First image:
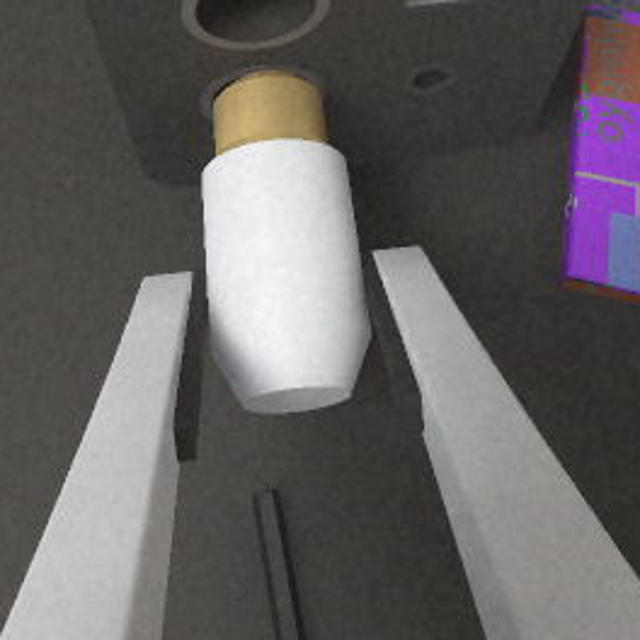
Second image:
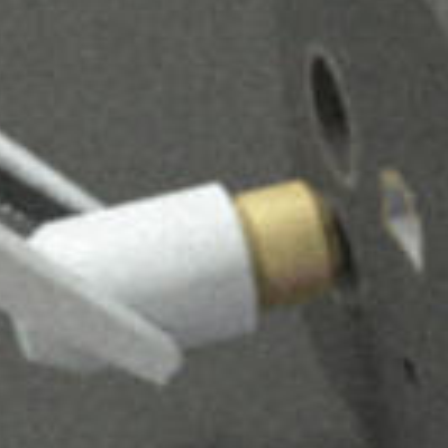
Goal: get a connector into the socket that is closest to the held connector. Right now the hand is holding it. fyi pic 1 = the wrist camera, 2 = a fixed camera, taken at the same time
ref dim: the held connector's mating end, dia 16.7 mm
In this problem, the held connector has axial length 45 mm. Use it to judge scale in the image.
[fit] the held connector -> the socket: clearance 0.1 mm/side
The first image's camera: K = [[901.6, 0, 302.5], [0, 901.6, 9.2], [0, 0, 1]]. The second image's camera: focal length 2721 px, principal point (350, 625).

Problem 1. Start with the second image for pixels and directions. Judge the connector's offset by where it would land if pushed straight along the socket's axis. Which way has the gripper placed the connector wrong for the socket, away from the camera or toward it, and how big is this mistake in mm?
Toward the camera, 4.1 mm.
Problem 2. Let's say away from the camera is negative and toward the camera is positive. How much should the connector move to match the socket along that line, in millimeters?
-4.1 mm
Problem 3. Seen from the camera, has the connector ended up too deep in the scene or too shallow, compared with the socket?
Too shallow
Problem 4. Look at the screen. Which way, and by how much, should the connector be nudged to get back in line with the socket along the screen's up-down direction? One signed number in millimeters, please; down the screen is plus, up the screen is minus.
+4.5 mm
